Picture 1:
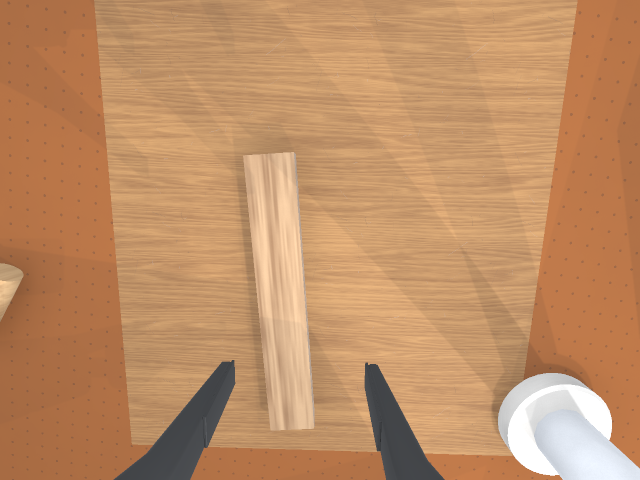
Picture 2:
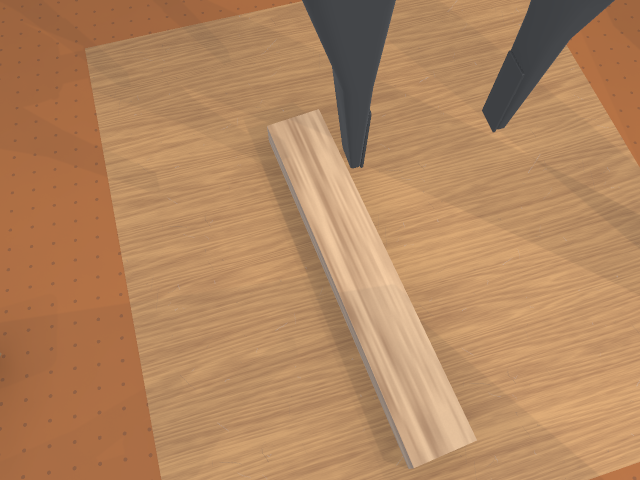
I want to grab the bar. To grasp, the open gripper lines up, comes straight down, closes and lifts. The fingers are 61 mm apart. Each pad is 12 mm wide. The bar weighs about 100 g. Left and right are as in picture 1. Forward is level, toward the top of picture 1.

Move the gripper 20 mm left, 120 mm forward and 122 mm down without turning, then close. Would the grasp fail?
Yes.
